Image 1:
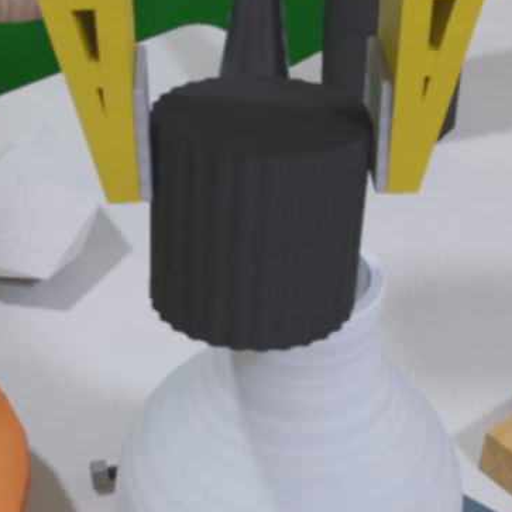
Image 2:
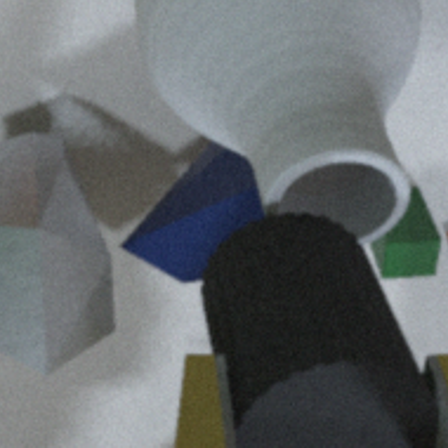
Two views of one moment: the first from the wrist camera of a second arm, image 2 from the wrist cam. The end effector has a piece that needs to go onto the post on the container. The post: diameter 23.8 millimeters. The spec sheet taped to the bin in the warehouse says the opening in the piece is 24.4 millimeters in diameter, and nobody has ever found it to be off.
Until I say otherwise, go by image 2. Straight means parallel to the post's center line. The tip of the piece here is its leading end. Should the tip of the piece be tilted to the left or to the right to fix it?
The tip should be tilted to the right.

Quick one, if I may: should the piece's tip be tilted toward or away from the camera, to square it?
Toward

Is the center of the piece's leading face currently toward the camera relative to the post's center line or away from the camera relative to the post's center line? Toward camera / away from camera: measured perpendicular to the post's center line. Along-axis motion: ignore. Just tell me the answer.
away

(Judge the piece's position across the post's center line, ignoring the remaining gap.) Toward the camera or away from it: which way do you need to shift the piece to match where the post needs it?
Toward
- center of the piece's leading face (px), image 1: [251, 296]
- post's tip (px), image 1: [305, 272]
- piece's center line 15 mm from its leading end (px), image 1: [257, 197]
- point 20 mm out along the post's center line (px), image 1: [314, 158]
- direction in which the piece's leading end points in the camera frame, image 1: [-0.03, 0.86, 0.50]
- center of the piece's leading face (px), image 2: [285, 282]
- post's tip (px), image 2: [337, 204]
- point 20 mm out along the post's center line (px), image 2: [377, 321]
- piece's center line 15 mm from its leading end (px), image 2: [311, 363]
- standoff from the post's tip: 5.1 mm
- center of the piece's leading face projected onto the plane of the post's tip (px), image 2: [278, 254]
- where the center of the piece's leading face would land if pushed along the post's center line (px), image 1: [250, 324]
